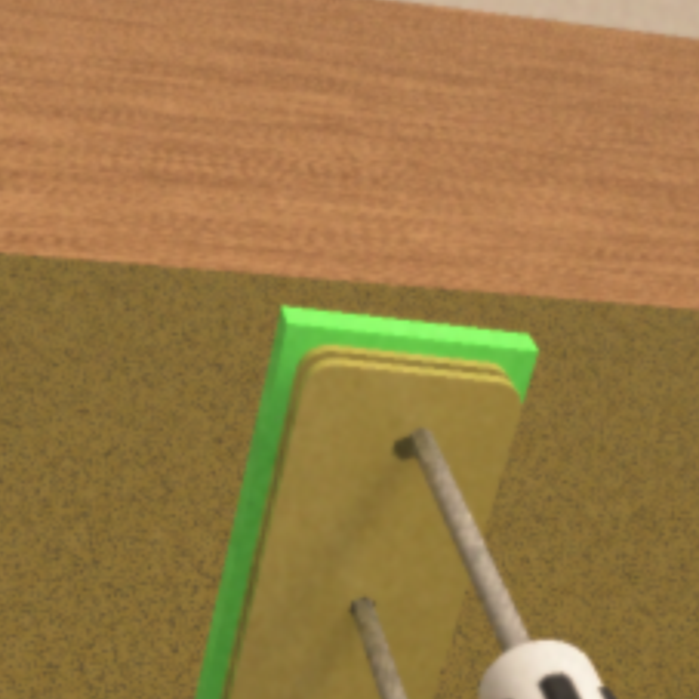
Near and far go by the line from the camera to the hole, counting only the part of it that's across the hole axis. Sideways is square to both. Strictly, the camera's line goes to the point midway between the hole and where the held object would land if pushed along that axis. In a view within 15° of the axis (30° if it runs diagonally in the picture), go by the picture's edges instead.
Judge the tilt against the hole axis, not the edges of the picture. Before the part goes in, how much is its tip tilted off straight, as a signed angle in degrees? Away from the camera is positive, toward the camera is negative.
+2.7°
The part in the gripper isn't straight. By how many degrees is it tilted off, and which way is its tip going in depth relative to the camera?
2.7°, tip away from the camera
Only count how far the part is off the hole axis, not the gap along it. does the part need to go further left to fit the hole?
yes
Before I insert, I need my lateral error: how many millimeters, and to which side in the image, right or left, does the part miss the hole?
2.6 mm, right
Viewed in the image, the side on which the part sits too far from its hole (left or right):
Right
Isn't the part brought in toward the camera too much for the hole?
Yes
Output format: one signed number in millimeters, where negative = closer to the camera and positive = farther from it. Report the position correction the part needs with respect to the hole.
1.0
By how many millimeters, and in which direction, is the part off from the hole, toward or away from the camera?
1.0 mm toward the camera
